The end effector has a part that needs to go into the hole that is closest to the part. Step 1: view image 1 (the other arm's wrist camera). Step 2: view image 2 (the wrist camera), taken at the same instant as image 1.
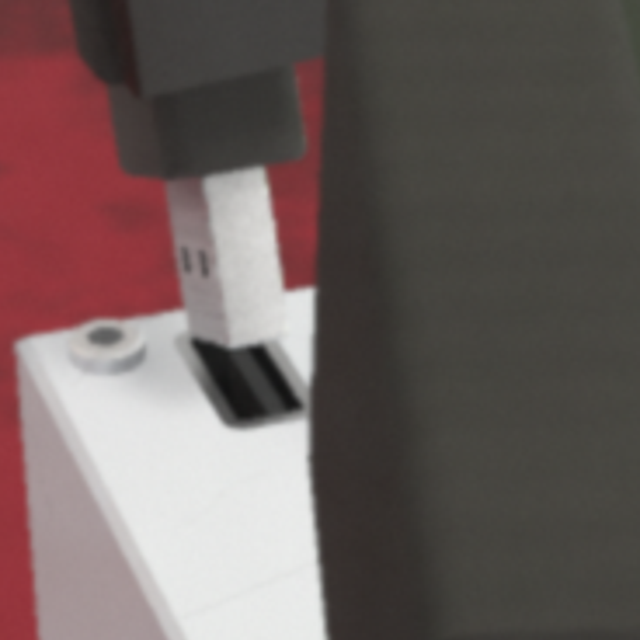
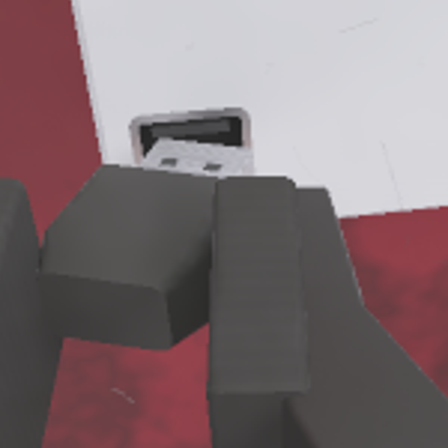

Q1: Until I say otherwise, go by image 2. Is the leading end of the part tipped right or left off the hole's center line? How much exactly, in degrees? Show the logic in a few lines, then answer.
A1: Leading end at [207, 159]
30 mm back along its center line: [111, 303]
If it were straight, that would be at [239, 301]
The difference has a component of 126.5 px left
At about 10.38 px/mm, that's 126.5 / 10.38 = 12.2 mm
Its tail end leans asin(12.2 / 30) = 24° that way, so its leading end points right
Answer: 24° right

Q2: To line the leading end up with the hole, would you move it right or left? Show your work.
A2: Leading end at [207, 159], hole at [192, 139]
Gap along the axis ≈ 4.1 mm
Pushed straight in, it lands at [204, 144]
Its miss has a component of 11.0 px right
Scale that way ≈ 8.02 px/mm
Offset = 11.0 / 8.02 = 1.4 mm
Answer: left

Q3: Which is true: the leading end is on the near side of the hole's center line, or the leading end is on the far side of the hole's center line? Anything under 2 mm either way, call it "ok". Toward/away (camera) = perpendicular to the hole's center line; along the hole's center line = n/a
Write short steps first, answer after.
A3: Image 2: leading end at [207, 159], hole at [192, 139]
Image 1: leading end at [238, 336], hole at [245, 374]
Let g be the gap along the axis, d the offset away from image 2's camera, and s the offset to the right in image 2
s ≈ 1.4 mm
In image 2 it looks 2.7 mm out along the axis: 0.44 g + 0.9 d - 0.01 s = 2.7
In image 1 it looks 2.7 mm out along the axis: 0.86 g - 0.19 d - 0.47 s = 2.7
Solving: g = 4.1 mm, d = 1.0 mm
Answer: ok
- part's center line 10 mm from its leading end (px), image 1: [216, 195]
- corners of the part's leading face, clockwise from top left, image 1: [188, 335], [247, 325], [291, 337], [228, 348]
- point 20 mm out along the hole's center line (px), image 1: [238, 120]
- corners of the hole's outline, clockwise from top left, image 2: [137, 124], [240, 115], [243, 153], [143, 162]
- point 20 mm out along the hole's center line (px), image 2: [208, 221]
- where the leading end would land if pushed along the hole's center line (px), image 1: [240, 386]
